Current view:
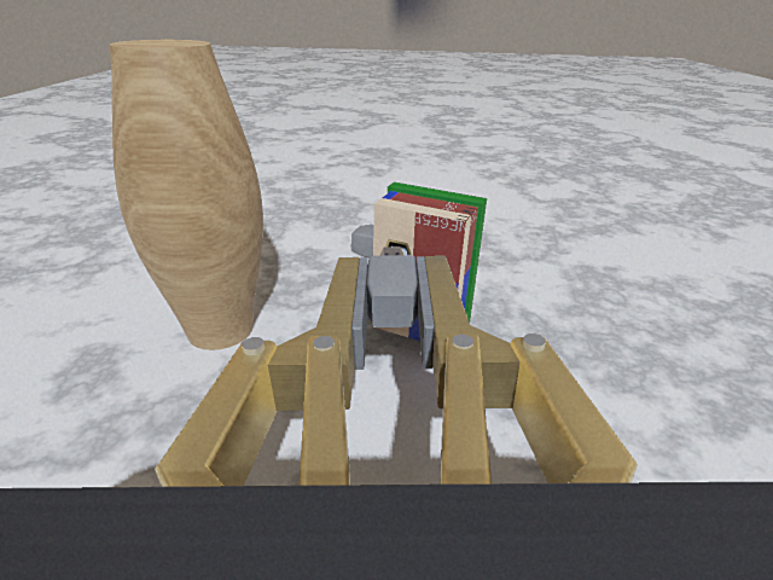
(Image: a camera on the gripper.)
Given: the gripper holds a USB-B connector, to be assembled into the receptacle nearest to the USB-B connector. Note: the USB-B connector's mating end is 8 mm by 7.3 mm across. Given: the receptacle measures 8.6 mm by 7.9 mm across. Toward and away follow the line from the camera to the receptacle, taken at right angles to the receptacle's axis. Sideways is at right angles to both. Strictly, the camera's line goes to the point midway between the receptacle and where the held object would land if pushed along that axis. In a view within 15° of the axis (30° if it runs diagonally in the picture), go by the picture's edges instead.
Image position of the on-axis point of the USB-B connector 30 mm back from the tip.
(392, 303)

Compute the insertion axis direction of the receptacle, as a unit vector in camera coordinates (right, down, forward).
[0.43, -0.47, 0.77]

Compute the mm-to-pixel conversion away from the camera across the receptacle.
2.4

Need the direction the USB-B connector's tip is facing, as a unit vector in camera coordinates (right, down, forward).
[0.00, -0.51, 0.86]

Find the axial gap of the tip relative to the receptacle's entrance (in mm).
4.9 mm

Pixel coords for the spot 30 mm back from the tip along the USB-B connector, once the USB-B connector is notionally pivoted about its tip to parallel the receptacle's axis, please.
(348, 299)

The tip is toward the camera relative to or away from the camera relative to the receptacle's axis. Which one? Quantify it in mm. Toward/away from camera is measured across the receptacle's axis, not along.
Toward, 1.0 mm

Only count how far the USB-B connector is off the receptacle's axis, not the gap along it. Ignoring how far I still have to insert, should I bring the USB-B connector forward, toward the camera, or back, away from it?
I should bring it back.

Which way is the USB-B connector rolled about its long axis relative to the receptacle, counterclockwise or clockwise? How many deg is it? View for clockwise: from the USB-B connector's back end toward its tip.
Counterclockwise, 2°

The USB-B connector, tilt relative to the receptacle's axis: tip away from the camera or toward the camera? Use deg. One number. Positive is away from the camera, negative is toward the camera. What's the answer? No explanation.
+17

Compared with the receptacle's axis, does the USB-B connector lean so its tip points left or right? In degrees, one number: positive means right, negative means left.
-19
